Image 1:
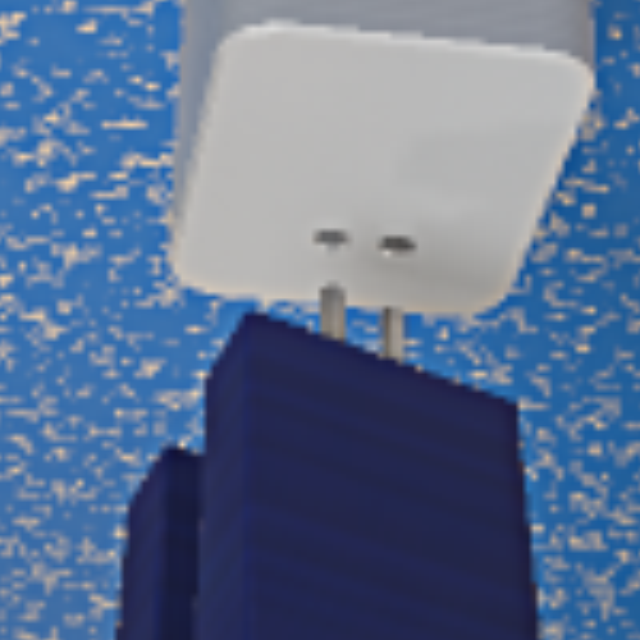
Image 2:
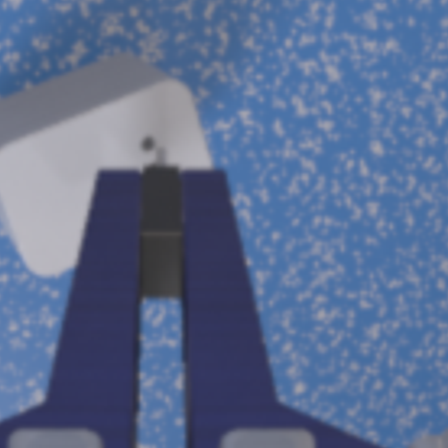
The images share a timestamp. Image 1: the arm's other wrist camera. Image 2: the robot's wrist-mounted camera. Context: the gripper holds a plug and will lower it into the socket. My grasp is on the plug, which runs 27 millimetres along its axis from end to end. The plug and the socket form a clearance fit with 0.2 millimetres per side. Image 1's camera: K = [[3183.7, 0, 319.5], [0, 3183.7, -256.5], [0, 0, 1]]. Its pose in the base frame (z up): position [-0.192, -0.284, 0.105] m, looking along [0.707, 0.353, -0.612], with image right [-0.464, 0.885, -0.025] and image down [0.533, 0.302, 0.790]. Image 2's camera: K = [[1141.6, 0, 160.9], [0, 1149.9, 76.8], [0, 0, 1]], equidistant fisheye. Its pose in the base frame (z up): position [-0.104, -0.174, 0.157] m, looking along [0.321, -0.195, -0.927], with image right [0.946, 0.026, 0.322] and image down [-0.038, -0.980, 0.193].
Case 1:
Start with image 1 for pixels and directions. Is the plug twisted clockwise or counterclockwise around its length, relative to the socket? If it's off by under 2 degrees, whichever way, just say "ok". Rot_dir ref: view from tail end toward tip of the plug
Clockwise
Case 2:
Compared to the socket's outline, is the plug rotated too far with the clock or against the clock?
with
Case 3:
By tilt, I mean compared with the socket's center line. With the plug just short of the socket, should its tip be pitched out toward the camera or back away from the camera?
Out toward the camera
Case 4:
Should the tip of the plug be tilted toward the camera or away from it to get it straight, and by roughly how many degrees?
Toward the camera, 20°
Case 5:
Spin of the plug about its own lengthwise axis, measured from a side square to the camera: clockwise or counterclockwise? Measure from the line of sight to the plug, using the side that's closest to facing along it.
Clockwise
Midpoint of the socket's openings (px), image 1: [364, 244]
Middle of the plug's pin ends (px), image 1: [362, 305]
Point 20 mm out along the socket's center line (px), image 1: [357, 599]
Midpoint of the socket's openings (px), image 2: [152, 156]
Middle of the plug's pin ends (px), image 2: [161, 164]
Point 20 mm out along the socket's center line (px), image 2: [207, 201]
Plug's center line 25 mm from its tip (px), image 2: [161, 258]
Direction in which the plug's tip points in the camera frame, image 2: [0.00, -0.33, 0.94]
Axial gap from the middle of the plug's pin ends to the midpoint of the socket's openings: 3.7 mm
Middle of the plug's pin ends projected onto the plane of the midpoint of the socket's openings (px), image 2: [152, 157]
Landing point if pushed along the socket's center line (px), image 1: [363, 243]
